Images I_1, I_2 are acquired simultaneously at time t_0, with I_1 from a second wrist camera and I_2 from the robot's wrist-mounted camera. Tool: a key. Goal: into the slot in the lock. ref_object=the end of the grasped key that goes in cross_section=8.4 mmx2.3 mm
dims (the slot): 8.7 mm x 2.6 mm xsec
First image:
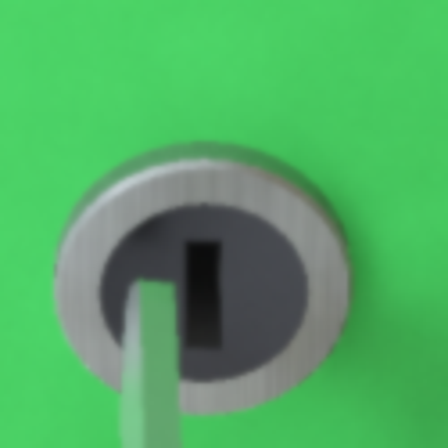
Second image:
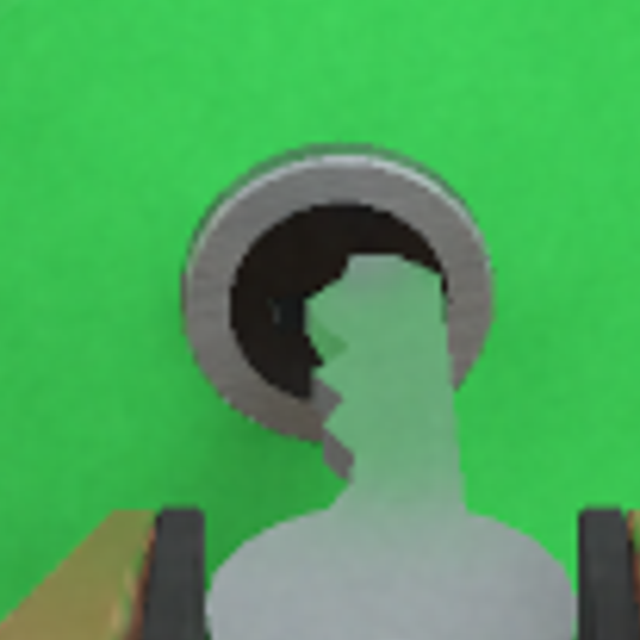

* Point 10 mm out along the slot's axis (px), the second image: (348, 377)
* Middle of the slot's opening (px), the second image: (339, 304)
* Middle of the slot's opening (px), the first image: (203, 294)

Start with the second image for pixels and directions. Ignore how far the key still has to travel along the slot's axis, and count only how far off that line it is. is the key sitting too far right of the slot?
yes

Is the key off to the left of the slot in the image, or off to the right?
It's off to the right.

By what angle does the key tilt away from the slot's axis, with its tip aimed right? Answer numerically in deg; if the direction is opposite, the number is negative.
3

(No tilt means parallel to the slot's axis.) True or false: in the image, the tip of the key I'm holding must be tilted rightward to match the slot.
False
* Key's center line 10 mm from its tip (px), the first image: (148, 413)
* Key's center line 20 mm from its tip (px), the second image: (380, 433)
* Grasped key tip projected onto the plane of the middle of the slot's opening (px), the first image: (144, 262)
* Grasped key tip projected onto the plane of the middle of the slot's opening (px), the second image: (367, 240)
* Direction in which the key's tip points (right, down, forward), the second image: [-0.03, -0.27, 0.96]
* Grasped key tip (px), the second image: (371, 270)
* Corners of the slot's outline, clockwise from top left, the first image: (184, 239), (222, 239), (222, 347), (185, 347)
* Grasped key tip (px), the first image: (144, 303)
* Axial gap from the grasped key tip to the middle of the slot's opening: 4.4 mm

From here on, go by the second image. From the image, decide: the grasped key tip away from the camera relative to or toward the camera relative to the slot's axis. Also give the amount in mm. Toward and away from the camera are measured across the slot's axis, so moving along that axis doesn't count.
4.2 mm toward

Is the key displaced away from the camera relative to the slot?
No
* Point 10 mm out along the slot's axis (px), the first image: (208, 392)

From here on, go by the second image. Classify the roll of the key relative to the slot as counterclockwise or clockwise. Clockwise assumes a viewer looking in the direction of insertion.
Clockwise
